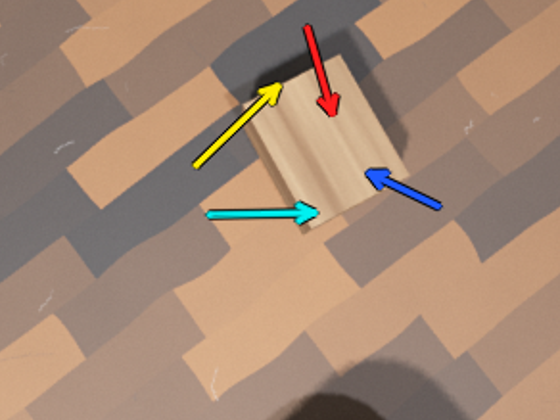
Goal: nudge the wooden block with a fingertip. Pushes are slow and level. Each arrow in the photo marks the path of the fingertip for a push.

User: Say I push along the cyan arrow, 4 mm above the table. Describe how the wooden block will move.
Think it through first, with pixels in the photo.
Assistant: The push goes from [209, 214] to [313, 212].
In the photo, it goes mostly right.
The center of mass is at [320, 148]. Projected to the push's height, it's at [317, 153].
The push's line passes below the center of mass.
Pushing right, below the center of mass, turns it counterclockwise.
Answer: It slides, and turns counterclockwise by about 15° (seen from above).
